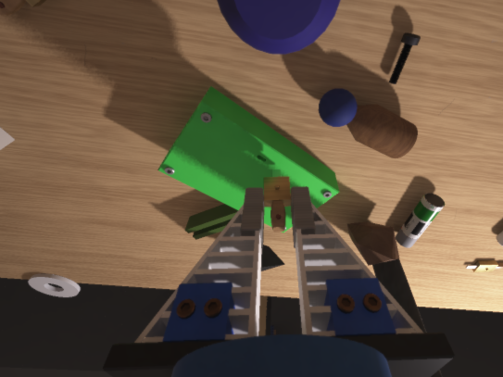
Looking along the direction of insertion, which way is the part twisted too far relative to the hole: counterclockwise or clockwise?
counterclockwise
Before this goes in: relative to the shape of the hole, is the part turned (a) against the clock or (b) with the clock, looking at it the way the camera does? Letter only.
a
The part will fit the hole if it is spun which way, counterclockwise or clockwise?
clockwise
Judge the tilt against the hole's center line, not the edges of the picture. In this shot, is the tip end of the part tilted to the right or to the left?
It's tilted to the left.
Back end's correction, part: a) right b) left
b
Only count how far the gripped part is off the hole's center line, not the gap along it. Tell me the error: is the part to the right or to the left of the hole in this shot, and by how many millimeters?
To the right, 9 millimeters
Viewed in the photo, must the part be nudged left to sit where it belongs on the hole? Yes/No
Yes
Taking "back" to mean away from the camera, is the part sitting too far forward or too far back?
too far back
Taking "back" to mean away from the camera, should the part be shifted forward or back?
forward
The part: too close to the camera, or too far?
Too far
